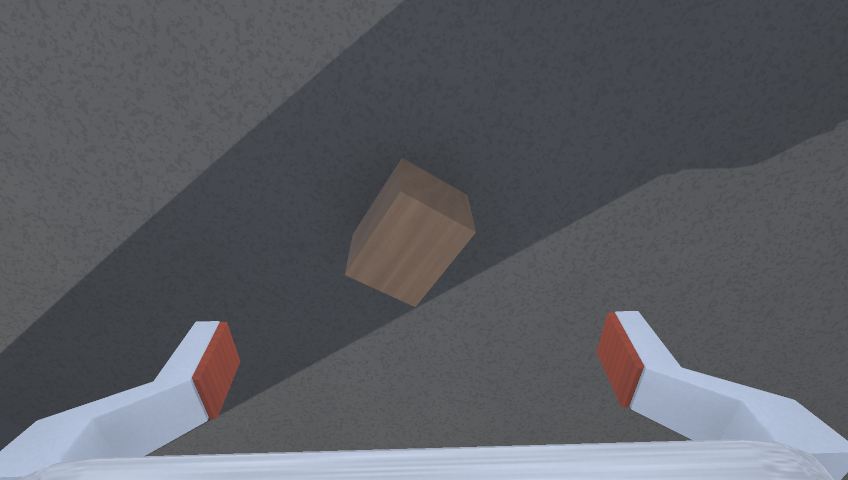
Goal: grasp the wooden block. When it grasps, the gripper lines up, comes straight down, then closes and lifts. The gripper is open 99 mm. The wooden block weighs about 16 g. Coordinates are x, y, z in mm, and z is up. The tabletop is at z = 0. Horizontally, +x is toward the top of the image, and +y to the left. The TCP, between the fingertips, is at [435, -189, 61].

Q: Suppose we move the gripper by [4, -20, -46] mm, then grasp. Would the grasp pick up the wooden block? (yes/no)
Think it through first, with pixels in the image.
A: Open fingertips: [333, 234] and [615, 228]
Their height above the table: 15 mm
Way in: clear.
The fingers overlap it by 11 mm from their tips.
Width at the pads: 32 mm
Once gripped, the pads press on it about 5° from head-on.
Weight: about 16 g
Center of mass: [408, 233], 2 mm horizontally from the middle of where it's gripped
The pads can hold that.
Answer: yes

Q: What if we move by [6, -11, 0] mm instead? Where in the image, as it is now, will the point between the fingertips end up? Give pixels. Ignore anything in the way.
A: [460, 319]

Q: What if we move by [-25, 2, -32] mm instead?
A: [412, 323]
